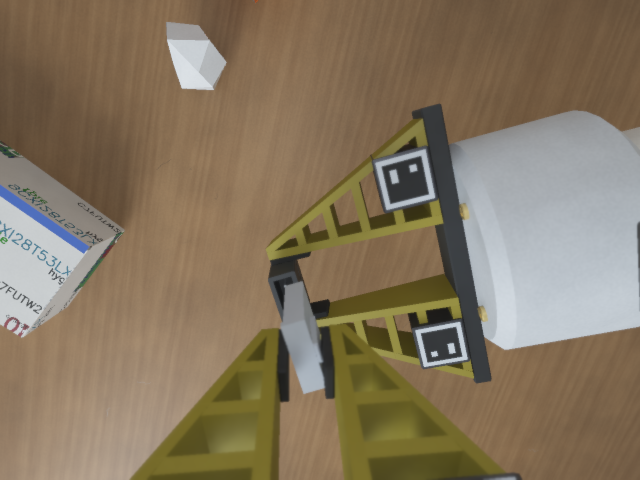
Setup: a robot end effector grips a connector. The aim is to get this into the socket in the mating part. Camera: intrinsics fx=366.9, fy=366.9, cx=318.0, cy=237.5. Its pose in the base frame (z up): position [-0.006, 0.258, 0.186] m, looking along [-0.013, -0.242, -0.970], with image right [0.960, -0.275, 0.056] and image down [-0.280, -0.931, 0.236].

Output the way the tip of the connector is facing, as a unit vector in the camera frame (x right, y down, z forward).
[-0.06, -0.25, 0.97]

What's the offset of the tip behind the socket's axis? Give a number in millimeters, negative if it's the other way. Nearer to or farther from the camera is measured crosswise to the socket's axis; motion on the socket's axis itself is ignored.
-1

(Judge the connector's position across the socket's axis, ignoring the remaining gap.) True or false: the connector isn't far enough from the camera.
True

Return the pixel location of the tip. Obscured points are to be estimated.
(302, 308)

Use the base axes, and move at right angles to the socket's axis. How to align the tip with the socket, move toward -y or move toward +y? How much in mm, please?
0 mm

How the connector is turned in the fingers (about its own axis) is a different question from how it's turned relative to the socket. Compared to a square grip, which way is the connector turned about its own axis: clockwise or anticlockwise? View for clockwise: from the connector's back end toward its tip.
anticlockwise

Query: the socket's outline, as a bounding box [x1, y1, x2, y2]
[273, 276, 307, 331]

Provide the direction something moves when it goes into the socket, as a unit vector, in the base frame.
[0.00, 0.02, -1.00]

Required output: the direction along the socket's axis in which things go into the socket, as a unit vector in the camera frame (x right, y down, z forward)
[-0.06, -0.25, 0.97]

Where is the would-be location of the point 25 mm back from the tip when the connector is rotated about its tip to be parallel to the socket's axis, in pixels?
(303, 352)

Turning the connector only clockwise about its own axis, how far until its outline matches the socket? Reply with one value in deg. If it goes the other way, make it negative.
0.0

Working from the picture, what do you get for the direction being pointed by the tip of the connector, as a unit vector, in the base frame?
[0.00, 0.02, -1.00]

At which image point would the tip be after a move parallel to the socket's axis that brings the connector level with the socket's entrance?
(301, 301)

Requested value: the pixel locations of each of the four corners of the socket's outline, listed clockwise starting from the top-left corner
(273, 281), (291, 276), (307, 326), (290, 331)

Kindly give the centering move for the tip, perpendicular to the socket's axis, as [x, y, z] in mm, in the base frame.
[-3.8, 0.3, 0.0]

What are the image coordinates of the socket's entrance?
(290, 304)

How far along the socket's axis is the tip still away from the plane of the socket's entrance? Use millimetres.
5 mm
